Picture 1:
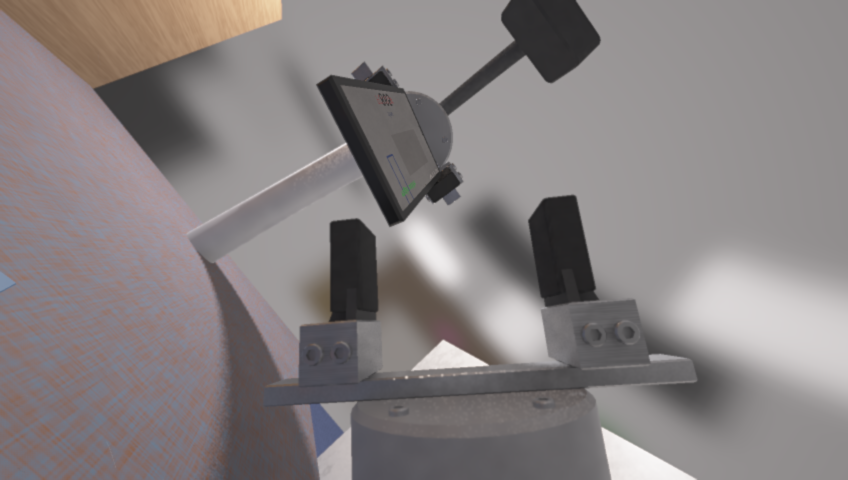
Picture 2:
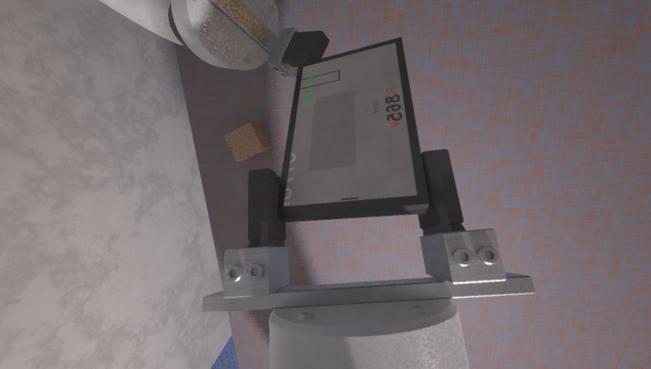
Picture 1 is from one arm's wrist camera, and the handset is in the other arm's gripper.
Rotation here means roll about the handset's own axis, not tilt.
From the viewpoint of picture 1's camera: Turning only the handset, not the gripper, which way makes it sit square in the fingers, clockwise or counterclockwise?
counterclockwise

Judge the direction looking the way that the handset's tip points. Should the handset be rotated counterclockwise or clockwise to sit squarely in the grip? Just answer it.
clockwise
